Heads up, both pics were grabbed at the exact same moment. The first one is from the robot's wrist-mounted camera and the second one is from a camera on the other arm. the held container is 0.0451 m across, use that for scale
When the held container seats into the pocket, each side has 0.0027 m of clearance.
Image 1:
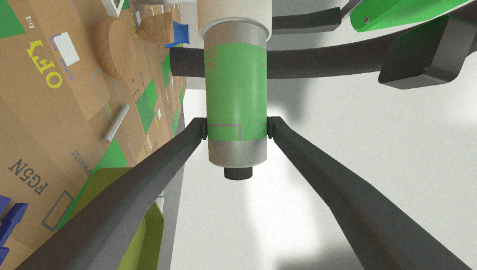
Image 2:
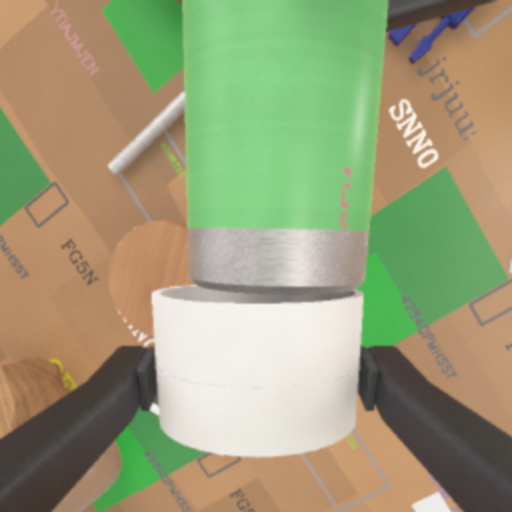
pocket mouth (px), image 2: (257, 291)

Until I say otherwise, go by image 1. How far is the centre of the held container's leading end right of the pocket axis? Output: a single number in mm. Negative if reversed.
0
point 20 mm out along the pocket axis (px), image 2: (257, 210)
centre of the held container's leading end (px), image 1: (234, 36)
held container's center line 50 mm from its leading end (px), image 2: (282, 65)
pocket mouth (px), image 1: (235, 37)
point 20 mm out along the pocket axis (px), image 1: (235, 64)
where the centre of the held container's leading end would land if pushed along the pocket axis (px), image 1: (234, 34)
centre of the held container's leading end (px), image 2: (276, 285)
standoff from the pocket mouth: 2 mm
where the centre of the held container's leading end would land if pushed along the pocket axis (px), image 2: (275, 291)

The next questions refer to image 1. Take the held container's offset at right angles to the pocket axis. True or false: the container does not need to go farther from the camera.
False

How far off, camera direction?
5 mm too close to the camera.
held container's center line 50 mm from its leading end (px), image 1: (236, 105)

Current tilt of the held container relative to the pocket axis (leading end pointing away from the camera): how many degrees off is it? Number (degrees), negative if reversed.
1

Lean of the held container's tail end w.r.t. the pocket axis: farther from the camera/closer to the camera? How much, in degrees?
closer, 1 degree

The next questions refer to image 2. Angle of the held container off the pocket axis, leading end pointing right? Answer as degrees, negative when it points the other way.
-1
